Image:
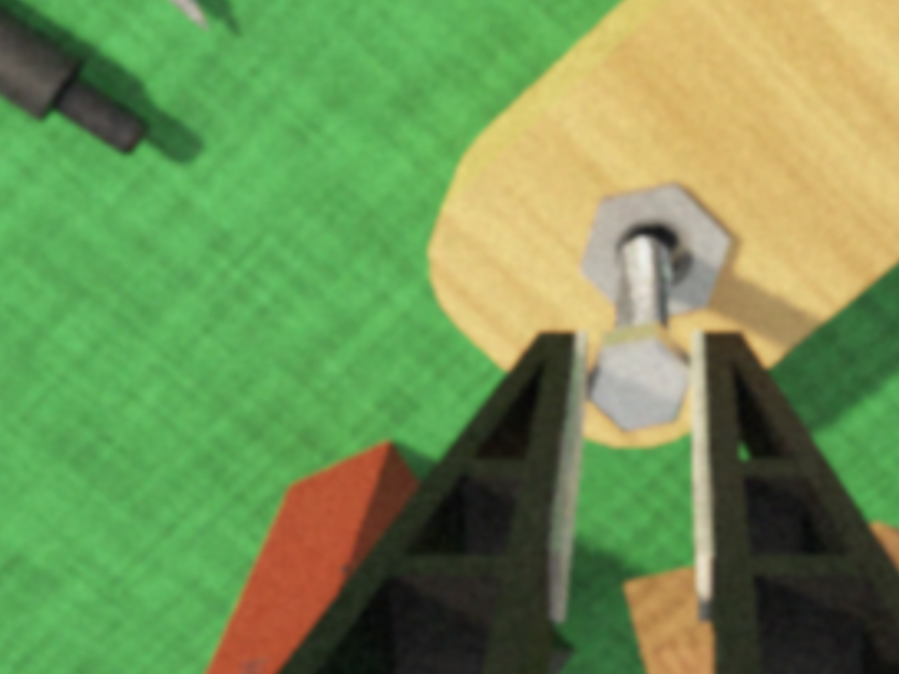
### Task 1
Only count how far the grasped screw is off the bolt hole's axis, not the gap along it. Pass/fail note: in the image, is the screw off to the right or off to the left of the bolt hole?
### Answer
Off to the left
